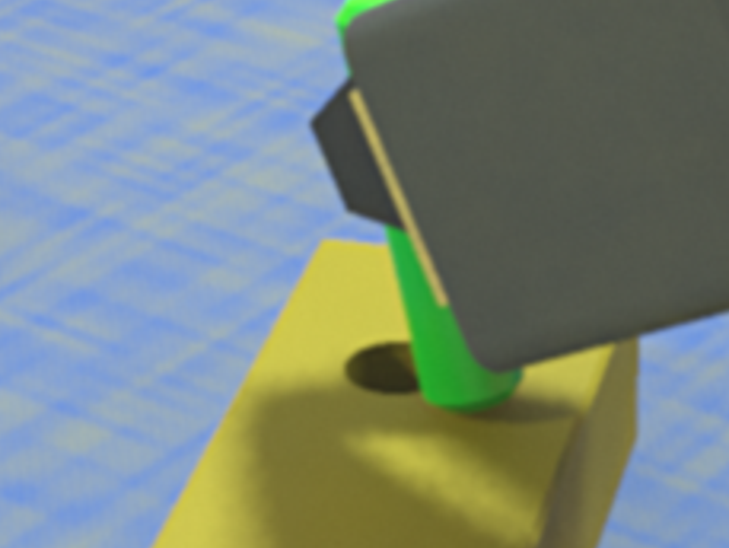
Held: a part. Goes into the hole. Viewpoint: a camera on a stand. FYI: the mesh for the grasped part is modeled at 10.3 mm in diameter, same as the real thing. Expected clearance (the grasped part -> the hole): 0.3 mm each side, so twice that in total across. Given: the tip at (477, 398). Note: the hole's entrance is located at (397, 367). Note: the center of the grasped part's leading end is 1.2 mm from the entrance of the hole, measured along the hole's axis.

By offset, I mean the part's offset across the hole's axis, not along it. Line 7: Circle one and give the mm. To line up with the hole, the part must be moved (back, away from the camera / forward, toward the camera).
Back, away from the camera, 8 mm
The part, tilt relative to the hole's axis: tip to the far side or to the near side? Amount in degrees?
Near side, 11°
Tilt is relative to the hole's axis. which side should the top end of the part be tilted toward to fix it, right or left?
right
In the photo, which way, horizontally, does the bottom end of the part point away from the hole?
Right
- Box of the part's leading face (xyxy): [441, 384, 513, 413]
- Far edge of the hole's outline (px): (398, 340)
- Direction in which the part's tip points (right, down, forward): [0.20, 0.95, 0.26]
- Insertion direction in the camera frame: [-0.03, 0.90, 0.43]
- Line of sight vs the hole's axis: 60°
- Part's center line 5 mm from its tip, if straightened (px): (477, 354)
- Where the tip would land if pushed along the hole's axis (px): (477, 408)
